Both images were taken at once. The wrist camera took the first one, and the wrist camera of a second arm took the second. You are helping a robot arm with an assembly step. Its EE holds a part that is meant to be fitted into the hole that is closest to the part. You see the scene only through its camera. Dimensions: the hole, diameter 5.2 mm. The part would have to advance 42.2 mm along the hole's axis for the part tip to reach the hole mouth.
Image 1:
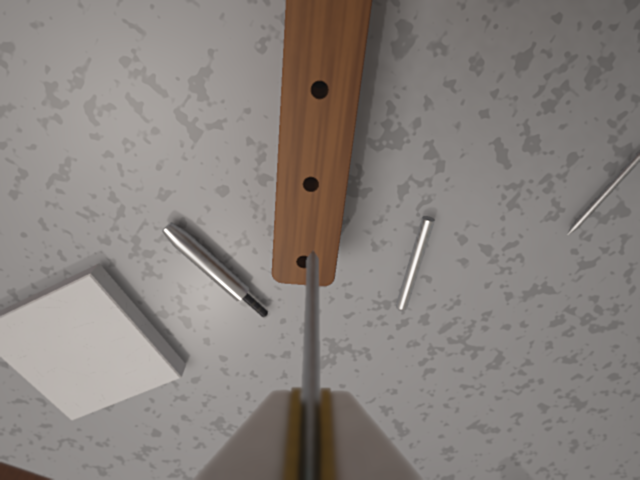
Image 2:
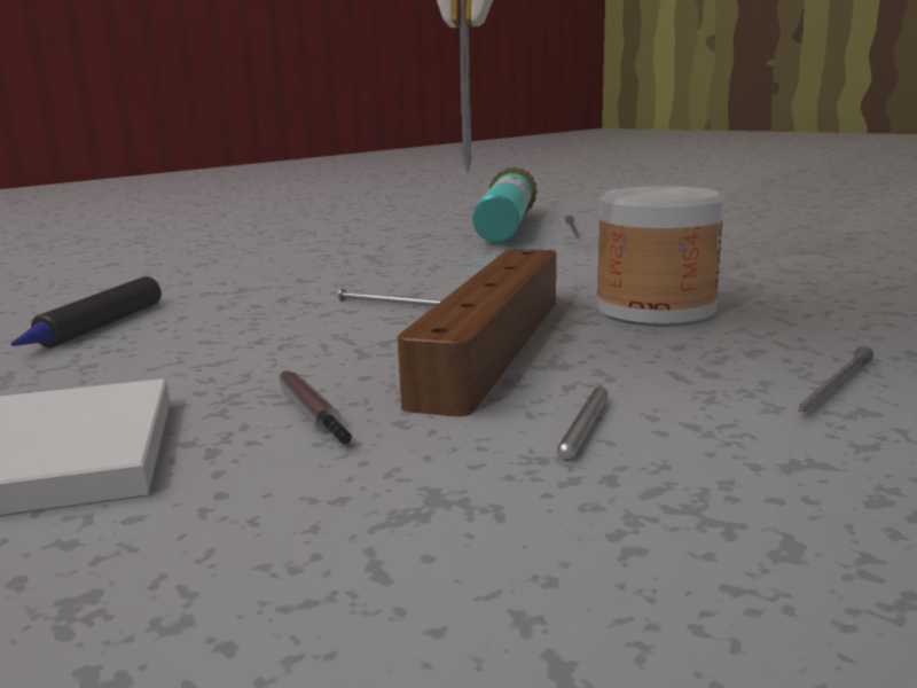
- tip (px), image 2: (467, 172)
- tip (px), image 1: (313, 250)

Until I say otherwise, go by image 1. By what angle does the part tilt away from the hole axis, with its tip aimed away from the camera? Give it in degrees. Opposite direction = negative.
0
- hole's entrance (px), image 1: (310, 184)
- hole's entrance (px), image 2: (467, 305)
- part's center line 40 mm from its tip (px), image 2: (464, 33)

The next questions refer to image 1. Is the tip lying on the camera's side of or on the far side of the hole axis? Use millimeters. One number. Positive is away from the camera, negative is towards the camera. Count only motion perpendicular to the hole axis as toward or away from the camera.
0
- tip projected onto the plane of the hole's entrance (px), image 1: (314, 184)
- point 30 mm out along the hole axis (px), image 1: (309, 227)
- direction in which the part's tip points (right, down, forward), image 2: [0.03, 0.95, 0.32]
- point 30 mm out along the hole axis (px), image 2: (465, 212)
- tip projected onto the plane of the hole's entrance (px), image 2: (470, 305)
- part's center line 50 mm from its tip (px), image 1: (309, 453)

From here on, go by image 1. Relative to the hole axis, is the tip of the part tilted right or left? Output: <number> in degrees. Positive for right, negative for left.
0

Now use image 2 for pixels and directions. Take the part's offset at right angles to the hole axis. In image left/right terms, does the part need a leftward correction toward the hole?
Yes

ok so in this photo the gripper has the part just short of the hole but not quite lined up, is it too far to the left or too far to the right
too far to the right
